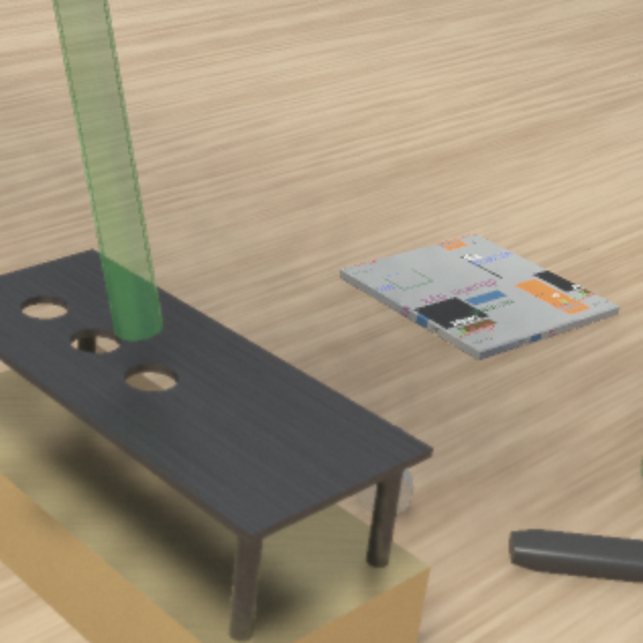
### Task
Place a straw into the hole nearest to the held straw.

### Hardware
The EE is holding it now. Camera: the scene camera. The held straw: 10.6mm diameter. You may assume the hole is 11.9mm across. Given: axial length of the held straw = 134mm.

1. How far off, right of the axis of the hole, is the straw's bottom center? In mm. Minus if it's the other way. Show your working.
Bottom at (139, 329), hole at (151, 377)
Gap along the axis ≈ 10.9 mm
Pushed straight in, it lands at (137, 372)
Its miss has a component of 14.0 px left
Scale that way ≈ 4.53 px/mm
Offset = 14.0 / 4.53 = 3.1 mm
So: -3.1
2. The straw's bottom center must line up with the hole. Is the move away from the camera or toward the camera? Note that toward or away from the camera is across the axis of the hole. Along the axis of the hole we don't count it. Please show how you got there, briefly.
Bottom at (139, 329), hole at (151, 377)
Gap along the axis ≈ 10.9 mm
Pushed straight in, it lands at (137, 372)
Its miss has a component of 4.0 px away from the camera
Scale that way ≈ 2.26 px/mm
Offset = 4.0 / 2.26 = 1.8 mm
So: Toward
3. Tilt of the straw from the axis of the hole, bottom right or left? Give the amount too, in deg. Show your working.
Bottom at (139, 329)
50 mm back along its center line: (99, 108)
If it were straight, that would be at (148, 107)
The difference has a component of 49.1 px left
At about 5.01 px/mm, that's 49.1 / 5.01 = 9.8 mm
Its top leans asin(9.8 / 50) = 11° that way, so its bottom points right
So: Right, 11°
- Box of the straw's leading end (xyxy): [115, 318, 163, 340]
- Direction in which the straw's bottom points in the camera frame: [0.15, 0.88, 0.45]
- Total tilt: 11°
